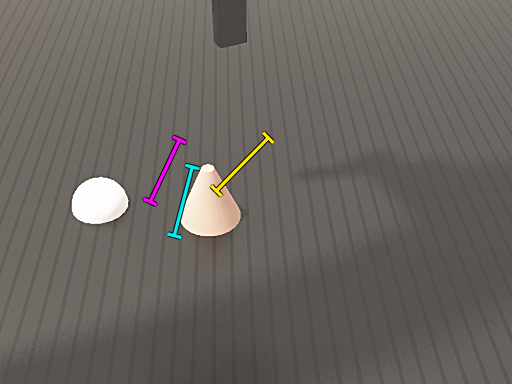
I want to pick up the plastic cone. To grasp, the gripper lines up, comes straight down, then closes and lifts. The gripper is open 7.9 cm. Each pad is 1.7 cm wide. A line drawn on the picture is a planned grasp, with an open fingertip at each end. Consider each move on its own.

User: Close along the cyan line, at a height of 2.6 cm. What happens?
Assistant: A finger catches its edge, and pushes it aside.

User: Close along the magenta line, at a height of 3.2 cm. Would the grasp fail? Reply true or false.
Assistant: true
